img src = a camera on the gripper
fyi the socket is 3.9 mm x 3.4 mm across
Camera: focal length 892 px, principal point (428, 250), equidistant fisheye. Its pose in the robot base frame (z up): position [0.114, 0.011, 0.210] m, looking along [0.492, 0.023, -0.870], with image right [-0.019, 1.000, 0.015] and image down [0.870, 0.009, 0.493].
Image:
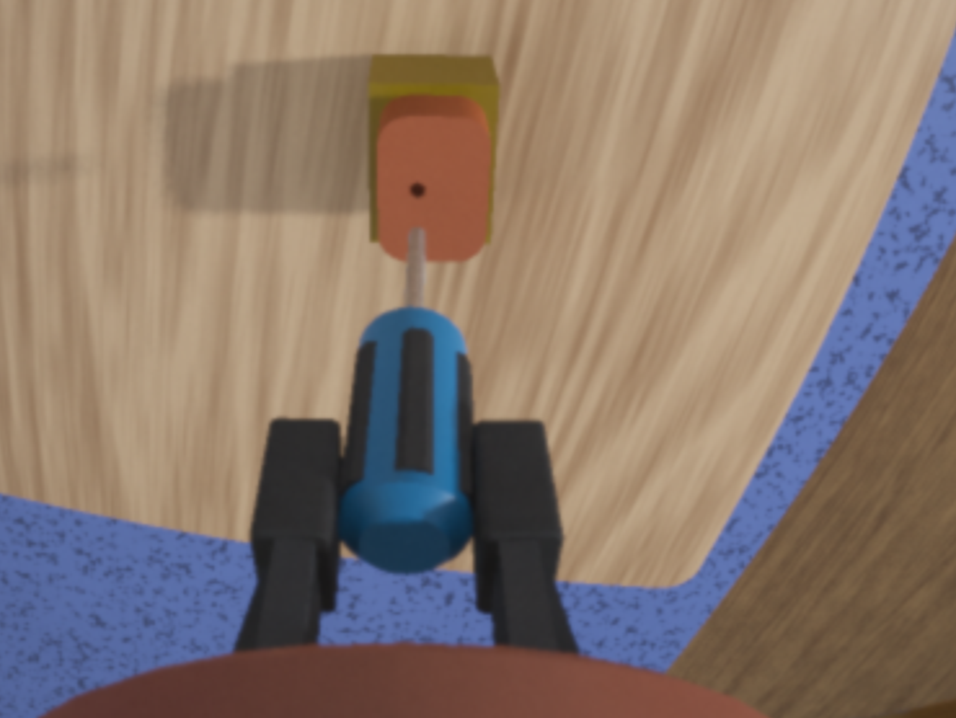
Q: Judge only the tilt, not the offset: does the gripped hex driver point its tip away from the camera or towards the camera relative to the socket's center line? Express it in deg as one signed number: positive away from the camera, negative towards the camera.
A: -1

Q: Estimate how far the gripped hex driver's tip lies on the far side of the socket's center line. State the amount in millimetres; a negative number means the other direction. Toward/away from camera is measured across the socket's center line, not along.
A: +1.5

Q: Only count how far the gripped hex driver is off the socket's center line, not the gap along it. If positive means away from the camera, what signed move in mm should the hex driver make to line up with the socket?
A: -1.5 mm

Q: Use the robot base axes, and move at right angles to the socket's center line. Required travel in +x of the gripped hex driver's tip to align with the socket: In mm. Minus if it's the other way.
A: -1.5

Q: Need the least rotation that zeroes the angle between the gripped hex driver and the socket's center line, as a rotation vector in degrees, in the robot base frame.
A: [-1, -1, 0]

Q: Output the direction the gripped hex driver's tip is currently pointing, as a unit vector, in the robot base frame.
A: [-0.01, 0.02, -1.00]

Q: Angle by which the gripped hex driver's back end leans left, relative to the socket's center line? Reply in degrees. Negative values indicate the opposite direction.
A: +1

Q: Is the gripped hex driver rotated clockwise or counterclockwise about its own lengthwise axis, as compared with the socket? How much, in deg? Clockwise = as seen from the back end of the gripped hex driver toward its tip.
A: Unclear from this view: probably between 26 degrees clockwise and 16 degrees counterclockwise. A closer look or another angle would help.

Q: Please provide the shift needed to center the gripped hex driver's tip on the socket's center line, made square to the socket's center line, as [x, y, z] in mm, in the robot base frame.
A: [-1.5, 0.1, 0.0]

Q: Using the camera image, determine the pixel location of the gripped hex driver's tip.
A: (417, 233)

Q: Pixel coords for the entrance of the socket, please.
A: (417, 190)

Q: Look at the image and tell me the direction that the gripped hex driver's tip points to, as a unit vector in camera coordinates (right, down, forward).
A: [0.01, -0.50, 0.87]

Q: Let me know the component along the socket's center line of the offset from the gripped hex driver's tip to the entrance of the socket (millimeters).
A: 16.6 mm

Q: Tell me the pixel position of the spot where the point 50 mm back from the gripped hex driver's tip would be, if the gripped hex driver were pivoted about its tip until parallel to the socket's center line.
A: (418, 389)
